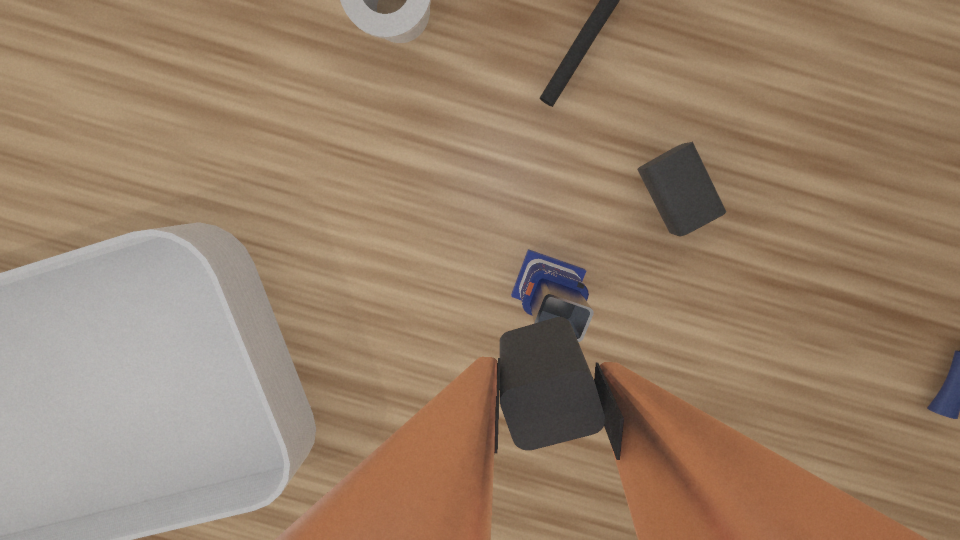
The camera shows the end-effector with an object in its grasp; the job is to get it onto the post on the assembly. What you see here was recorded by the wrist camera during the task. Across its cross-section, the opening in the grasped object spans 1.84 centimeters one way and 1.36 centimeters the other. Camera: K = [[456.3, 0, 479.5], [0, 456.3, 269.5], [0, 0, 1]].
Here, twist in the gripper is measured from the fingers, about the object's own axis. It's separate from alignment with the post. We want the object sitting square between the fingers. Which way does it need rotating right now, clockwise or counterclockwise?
It needs rotating clockwise, by 19°.
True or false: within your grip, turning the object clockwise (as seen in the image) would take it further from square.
False
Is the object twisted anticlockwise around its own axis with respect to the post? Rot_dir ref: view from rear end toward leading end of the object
yes
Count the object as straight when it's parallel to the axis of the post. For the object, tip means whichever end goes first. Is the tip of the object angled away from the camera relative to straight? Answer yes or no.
no
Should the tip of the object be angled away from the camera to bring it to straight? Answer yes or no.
yes
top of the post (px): [563, 318]
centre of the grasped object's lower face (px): [539, 349]
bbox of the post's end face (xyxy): [532, 292, 595, 343]
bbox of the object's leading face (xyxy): [496, 313, 582, 383]
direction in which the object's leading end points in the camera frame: [0.04, -0.26, 0.96]
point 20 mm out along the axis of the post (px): [572, 338]
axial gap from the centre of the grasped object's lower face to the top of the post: 25 mm
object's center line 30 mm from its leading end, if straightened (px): [550, 399]
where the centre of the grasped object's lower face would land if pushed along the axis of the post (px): [533, 322]
